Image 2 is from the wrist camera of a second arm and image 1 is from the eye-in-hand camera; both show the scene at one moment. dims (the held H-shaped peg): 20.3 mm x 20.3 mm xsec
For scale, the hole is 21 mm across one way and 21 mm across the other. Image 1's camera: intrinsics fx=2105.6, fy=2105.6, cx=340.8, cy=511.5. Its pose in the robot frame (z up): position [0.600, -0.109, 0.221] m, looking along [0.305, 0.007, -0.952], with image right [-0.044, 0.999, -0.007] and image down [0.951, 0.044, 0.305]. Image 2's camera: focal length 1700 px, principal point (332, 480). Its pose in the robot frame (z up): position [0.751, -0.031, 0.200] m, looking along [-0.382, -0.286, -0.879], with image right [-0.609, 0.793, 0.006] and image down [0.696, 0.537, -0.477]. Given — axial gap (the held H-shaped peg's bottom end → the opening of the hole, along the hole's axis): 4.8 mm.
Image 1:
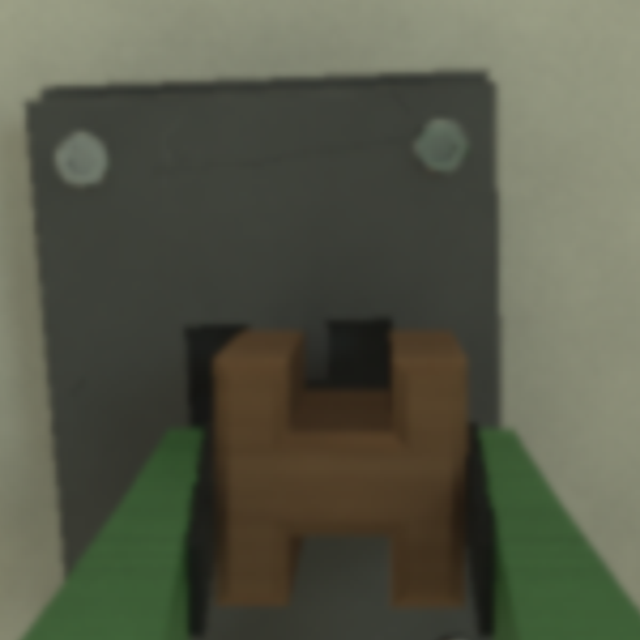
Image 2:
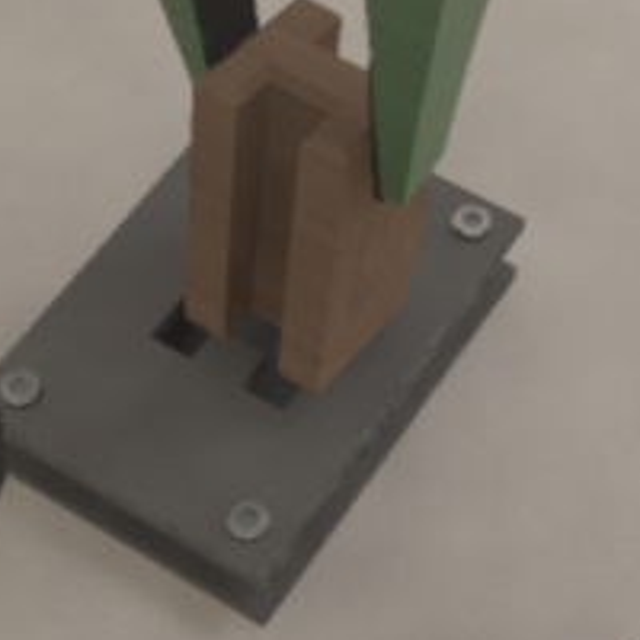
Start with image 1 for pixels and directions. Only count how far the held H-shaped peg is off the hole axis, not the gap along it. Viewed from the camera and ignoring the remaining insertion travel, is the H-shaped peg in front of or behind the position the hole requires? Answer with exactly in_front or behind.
in_front
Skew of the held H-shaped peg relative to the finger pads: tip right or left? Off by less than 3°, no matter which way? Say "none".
none
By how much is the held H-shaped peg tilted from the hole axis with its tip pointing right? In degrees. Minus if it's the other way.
+1
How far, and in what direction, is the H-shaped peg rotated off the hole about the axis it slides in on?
2 degrees clockwise
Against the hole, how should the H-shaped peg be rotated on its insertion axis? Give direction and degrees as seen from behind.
Anticlockwise 2°
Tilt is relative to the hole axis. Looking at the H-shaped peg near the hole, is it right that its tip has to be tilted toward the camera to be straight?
Yes
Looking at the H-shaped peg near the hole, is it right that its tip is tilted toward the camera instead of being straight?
No
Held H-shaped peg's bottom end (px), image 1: (347, 432)
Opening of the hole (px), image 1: (293, 423)
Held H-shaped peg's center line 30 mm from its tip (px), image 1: (342, 470)
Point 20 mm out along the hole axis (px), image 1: (287, 480)
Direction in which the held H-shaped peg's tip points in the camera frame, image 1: [0.02, -0.15, 0.99]
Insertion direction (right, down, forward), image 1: [0.01, -0.31, 0.95]
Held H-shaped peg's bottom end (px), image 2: (296, 314)
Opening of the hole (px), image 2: (261, 316)
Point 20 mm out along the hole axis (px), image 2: (255, 223)
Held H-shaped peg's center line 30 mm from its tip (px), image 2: (315, 137)
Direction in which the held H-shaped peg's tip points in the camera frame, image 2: [-0.09, 0.59, 0.80]
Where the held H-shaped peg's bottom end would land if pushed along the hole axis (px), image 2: (297, 334)
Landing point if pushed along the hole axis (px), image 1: (347, 419)
